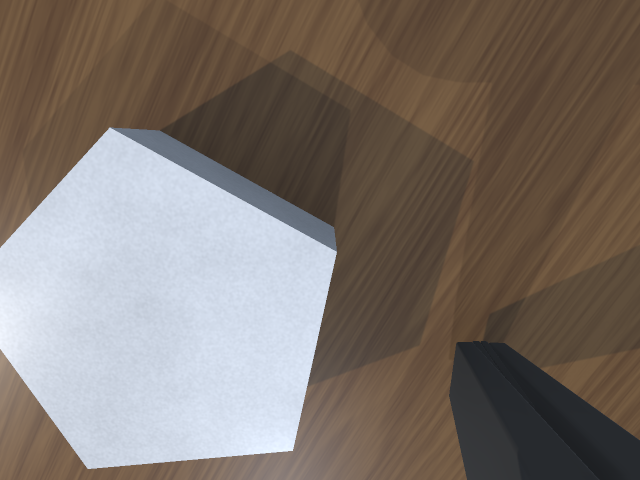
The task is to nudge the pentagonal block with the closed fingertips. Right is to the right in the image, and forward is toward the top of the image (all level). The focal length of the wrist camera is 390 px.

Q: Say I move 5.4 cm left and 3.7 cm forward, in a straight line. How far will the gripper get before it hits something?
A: About 3.7 cm
